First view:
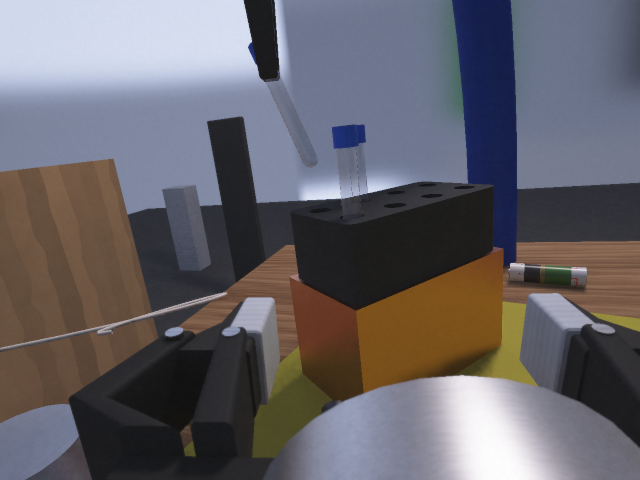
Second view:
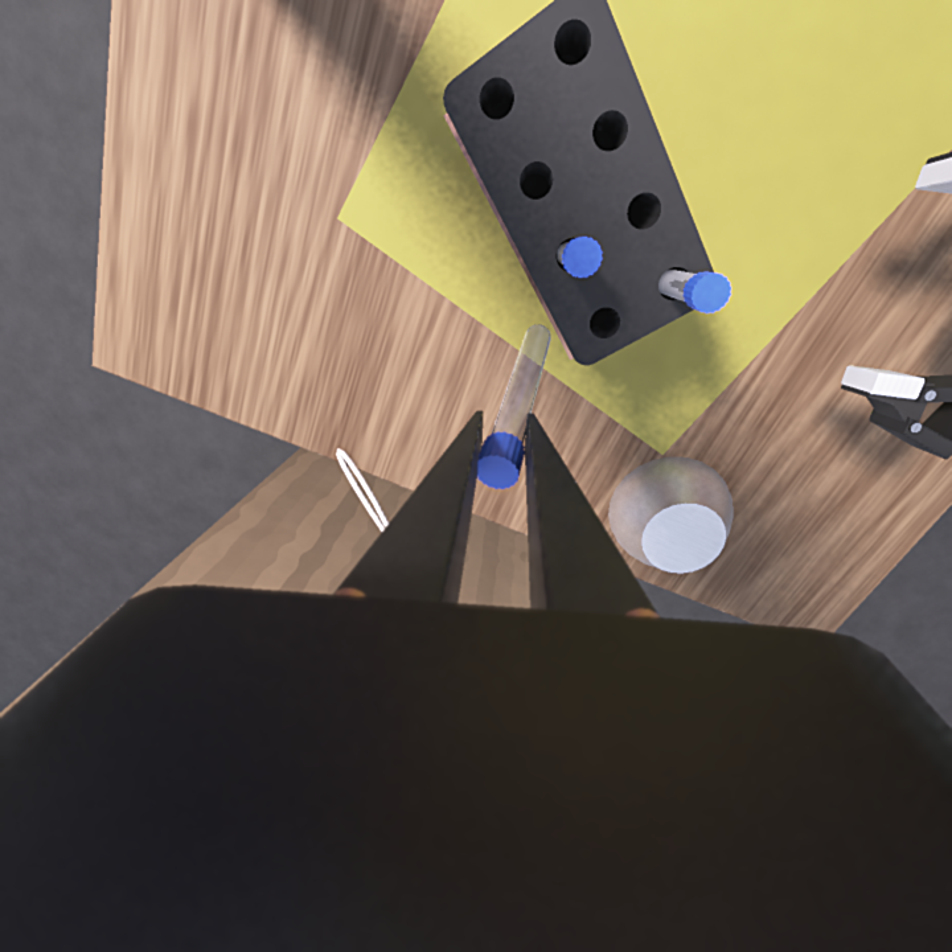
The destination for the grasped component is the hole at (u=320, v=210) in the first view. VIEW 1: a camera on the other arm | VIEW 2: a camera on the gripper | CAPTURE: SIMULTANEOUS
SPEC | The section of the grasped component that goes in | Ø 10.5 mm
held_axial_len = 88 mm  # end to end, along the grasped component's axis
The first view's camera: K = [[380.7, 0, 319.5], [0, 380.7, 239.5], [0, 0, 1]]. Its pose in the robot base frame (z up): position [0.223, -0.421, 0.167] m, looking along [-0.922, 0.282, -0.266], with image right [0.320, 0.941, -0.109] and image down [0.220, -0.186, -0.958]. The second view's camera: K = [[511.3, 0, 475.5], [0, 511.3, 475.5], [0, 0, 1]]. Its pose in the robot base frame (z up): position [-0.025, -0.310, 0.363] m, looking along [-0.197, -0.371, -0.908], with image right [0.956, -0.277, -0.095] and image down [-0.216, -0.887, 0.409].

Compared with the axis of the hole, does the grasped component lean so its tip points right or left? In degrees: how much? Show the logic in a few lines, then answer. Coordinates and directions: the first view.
Tip at (313, 166)
50 mm back along its center line: (281, 97)
If it were straight, that would be at (304, 88)
The difference has a component of 24.1 px left
At about 1.52 px/mm, that's 24.1 / 1.52 = 15.9 mm
Its tail end leans asin(15.9 / 50) = 19° that way, so its tip points right
So: 19 deg right

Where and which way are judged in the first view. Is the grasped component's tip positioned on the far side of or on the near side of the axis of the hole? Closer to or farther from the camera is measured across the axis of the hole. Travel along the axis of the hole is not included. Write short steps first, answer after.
Tip at (313, 166), hole at (320, 210)
Gap along the axis ≈ 25.0 mm
Pushed straight in, it lands at (317, 202)
Its miss has a component of 8.1 px to the far side
Scale that way ≈ 0.27 px/mm
Offset = 8.1 / 0.27 = 30.0 mm
So: far side

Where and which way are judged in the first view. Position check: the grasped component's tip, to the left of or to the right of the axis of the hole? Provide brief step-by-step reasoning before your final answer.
Tip at (313, 166), hole at (320, 210)
Gap along the axis ≈ 25.0 mm
Pushed straight in, it lands at (317, 202)
Its miss has a component of 1.8 px left
Scale that way ≈ 1.51 px/mm
Offset = 1.8 / 1.51 = 1.2 mm
So: left

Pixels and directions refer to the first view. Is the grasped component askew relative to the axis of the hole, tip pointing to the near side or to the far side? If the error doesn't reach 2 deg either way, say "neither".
near side

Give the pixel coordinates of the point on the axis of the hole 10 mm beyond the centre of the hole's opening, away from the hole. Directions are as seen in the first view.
(318, 194)

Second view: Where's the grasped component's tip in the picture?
(539, 331)

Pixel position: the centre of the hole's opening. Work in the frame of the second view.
(604, 323)

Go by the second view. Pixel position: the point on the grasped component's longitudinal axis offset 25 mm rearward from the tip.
(530, 362)

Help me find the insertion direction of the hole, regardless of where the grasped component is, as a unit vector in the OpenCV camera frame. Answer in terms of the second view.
[0.09, -0.41, 0.91]

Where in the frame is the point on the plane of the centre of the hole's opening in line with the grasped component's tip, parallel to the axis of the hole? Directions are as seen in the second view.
(538, 323)
